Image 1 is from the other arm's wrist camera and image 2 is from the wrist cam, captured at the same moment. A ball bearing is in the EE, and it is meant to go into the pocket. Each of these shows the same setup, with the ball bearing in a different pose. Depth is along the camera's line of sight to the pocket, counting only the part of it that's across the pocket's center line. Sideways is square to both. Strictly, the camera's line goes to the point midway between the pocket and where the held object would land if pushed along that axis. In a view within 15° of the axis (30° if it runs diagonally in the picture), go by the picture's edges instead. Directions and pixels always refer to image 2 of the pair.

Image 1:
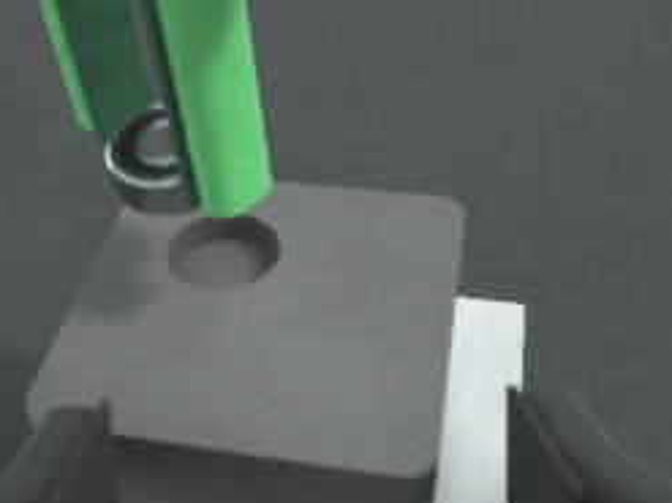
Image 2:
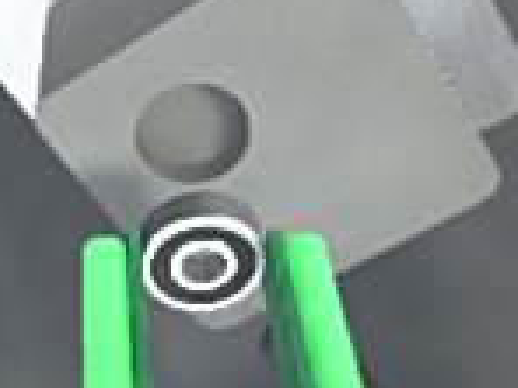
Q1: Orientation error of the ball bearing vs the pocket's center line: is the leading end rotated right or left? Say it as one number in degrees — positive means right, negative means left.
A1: 0
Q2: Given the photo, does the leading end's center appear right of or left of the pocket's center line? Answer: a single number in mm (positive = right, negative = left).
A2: -1
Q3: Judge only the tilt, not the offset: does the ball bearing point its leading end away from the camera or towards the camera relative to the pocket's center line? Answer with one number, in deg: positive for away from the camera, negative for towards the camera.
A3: -5
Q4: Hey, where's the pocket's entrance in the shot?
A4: x=193, y=134

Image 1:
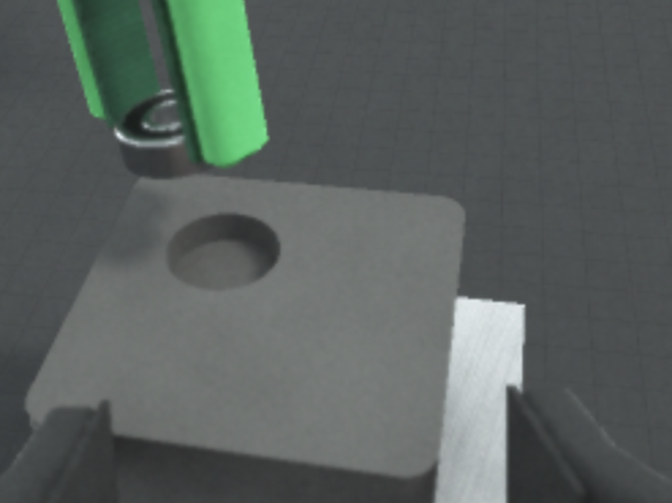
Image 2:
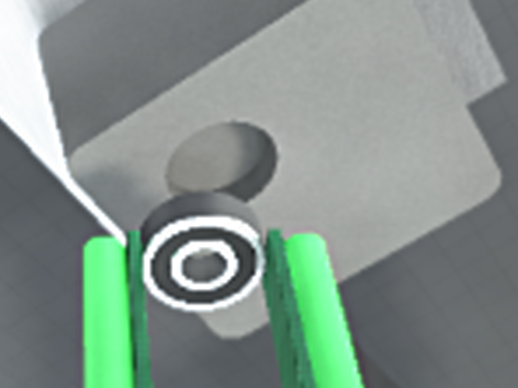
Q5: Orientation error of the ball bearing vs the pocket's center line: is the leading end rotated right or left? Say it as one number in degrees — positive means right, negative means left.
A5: 8
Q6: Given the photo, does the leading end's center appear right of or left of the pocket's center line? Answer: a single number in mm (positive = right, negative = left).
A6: -7
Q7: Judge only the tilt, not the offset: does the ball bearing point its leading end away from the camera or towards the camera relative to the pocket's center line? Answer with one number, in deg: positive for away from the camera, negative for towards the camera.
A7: 4
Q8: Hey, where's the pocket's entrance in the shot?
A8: x=221, y=168

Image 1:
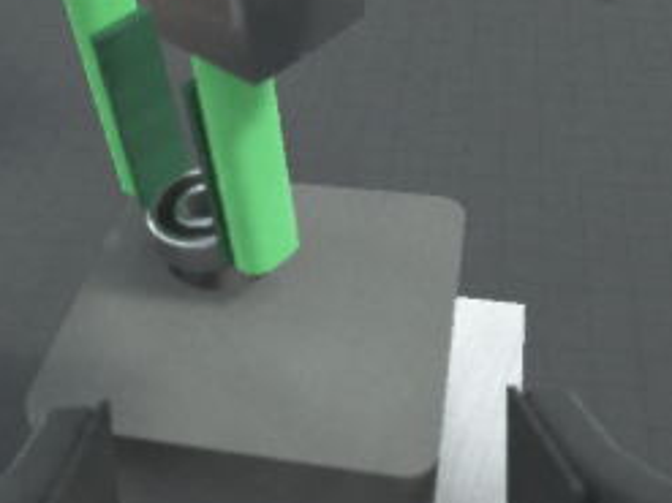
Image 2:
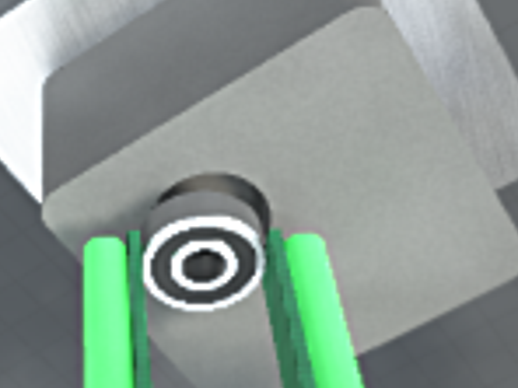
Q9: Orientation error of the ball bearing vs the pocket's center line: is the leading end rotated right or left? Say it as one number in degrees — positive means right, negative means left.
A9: 2
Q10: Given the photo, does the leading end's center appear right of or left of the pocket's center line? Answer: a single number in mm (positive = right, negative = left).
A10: -2
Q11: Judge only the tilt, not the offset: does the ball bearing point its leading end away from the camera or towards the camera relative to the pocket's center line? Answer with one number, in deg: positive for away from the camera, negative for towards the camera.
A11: -4
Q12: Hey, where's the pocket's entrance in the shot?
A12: x=209, y=224
